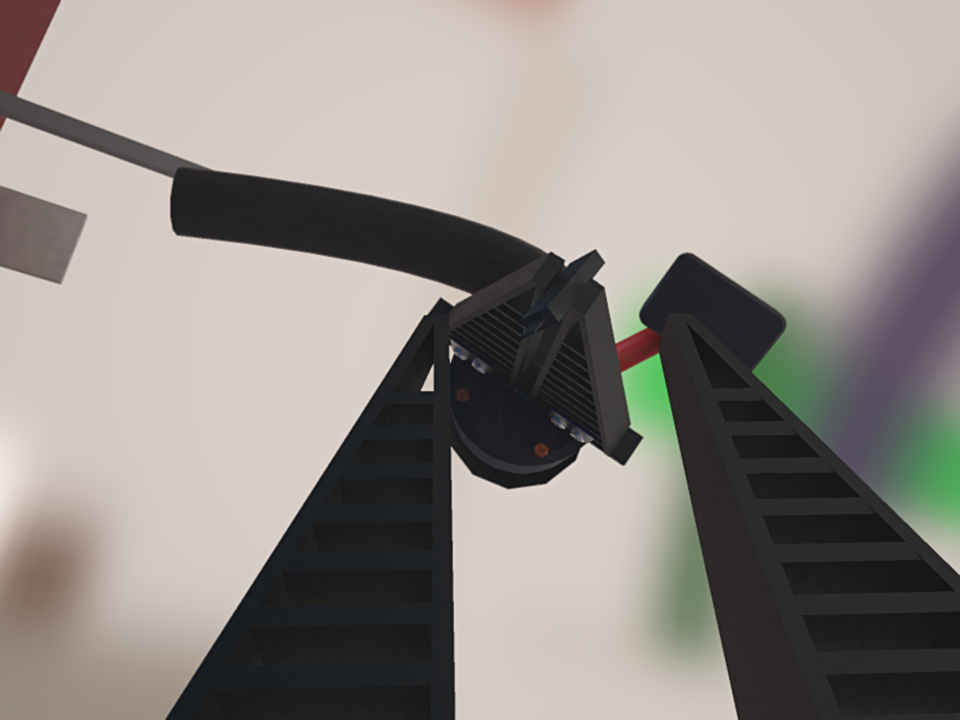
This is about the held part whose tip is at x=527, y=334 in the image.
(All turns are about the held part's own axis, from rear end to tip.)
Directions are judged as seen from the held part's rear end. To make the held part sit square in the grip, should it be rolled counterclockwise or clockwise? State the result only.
clockwise
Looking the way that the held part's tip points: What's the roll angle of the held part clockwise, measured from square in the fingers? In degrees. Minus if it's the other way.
-25
